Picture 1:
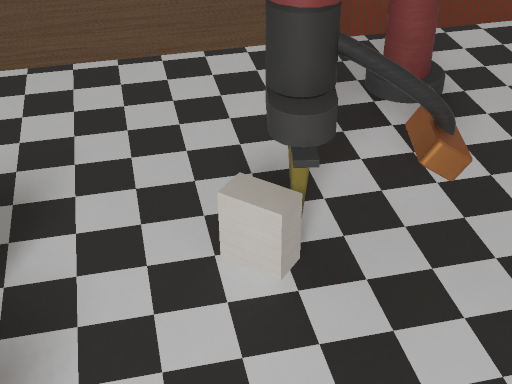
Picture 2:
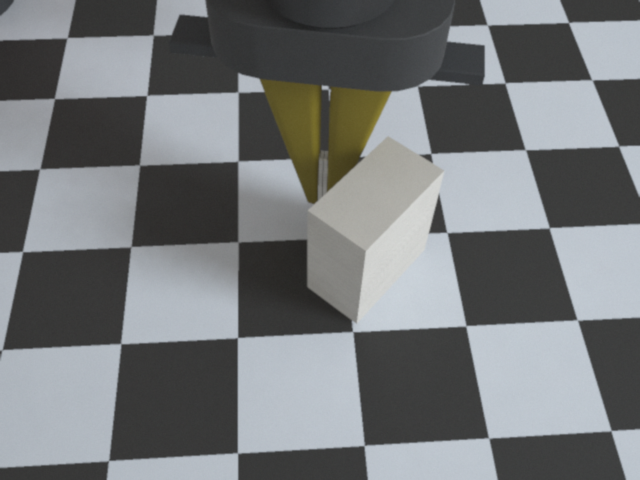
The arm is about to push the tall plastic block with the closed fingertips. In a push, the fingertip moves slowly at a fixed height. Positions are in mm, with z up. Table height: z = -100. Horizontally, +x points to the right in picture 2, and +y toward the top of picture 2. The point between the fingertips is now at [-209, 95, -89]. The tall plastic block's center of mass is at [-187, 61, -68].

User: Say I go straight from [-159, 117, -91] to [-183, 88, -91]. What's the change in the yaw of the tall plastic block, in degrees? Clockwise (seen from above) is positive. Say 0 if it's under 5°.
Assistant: -10
